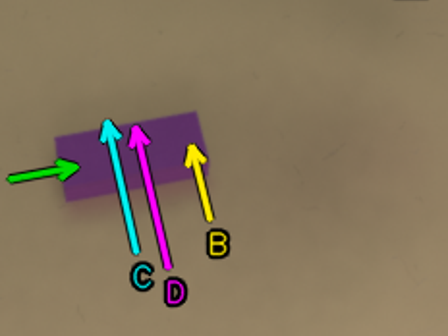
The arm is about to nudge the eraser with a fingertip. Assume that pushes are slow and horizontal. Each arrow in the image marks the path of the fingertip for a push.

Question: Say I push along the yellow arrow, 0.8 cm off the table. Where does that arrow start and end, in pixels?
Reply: From [209, 218] to [192, 147]

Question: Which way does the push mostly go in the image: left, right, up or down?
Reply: up

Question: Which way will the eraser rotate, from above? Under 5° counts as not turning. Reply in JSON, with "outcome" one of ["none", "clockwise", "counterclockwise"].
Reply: {"outcome": "counterclockwise"}
